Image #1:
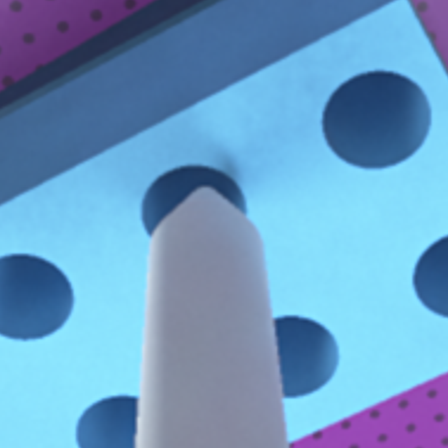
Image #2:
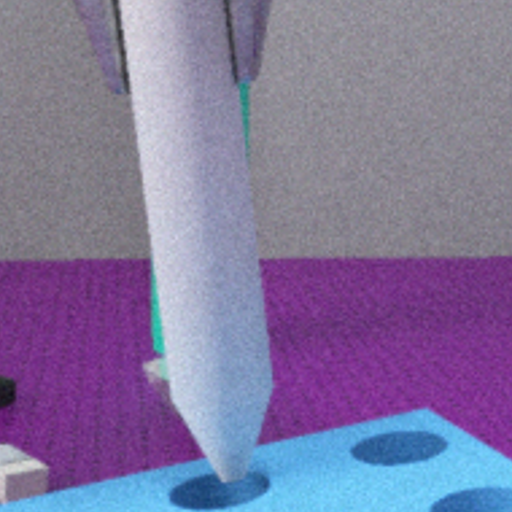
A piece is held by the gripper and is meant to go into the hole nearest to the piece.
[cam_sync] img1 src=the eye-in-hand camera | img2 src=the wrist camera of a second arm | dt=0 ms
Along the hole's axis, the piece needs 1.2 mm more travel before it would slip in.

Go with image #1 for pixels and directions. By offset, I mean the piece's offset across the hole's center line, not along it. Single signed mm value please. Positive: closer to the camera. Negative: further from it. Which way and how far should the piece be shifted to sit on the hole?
-3.8
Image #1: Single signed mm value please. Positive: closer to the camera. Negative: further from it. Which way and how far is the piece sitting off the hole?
3.8
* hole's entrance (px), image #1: [194, 212]
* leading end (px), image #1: [205, 198]
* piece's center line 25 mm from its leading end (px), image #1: [207, 271]
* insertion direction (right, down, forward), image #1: [-0.01, -0.32, 0.95]
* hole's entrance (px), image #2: [219, 489]
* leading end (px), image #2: [233, 477]
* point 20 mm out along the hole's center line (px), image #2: [208, 400]
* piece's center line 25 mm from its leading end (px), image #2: [219, 366]
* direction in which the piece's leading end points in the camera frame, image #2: [0.09, 0.97, 0.22]
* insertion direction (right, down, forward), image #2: [0.09, 0.97, 0.22]
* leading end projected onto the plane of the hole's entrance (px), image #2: [233, 482]
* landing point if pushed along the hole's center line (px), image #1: [205, 195]
